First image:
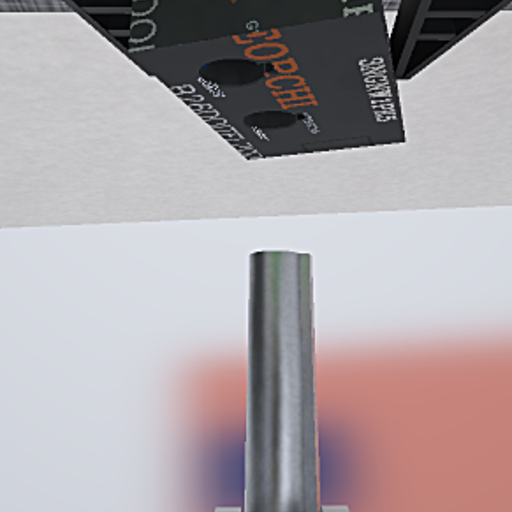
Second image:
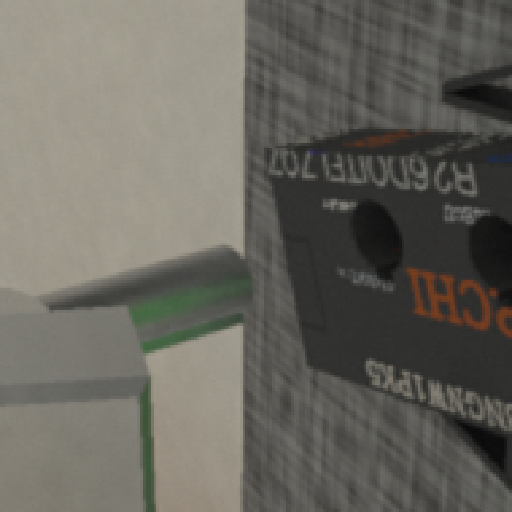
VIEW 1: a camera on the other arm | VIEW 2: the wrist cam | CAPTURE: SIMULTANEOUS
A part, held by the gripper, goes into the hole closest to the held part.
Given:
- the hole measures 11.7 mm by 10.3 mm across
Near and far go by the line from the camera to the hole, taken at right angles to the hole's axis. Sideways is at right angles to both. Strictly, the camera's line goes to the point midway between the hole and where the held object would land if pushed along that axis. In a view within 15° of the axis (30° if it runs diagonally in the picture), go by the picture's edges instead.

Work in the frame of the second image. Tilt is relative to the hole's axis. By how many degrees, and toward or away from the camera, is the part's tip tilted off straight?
5 degrees, away from the camera.

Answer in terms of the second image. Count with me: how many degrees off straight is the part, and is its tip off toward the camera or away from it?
5 degrees, away from the camera.

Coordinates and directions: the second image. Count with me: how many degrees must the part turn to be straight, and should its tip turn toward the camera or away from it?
5 degrees, toward the camera.
